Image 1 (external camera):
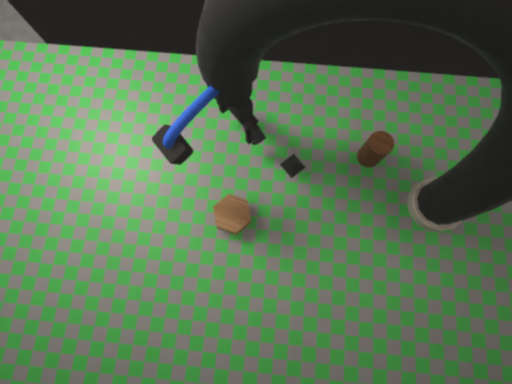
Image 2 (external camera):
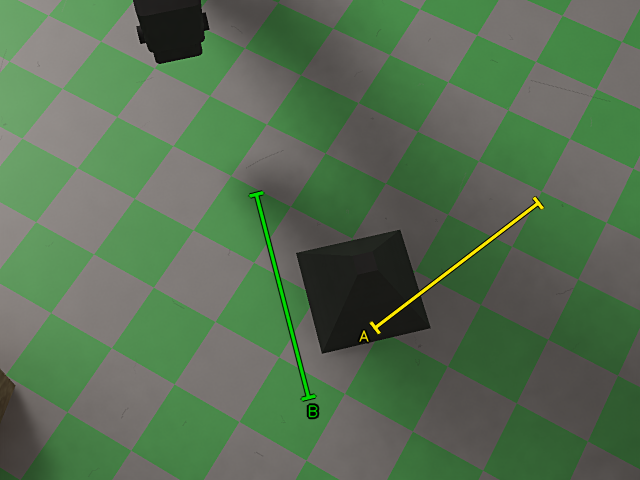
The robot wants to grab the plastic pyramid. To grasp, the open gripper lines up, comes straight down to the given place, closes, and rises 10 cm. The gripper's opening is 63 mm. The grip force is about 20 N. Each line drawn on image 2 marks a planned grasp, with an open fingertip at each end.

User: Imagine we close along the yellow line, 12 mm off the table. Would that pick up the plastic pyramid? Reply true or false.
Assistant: false
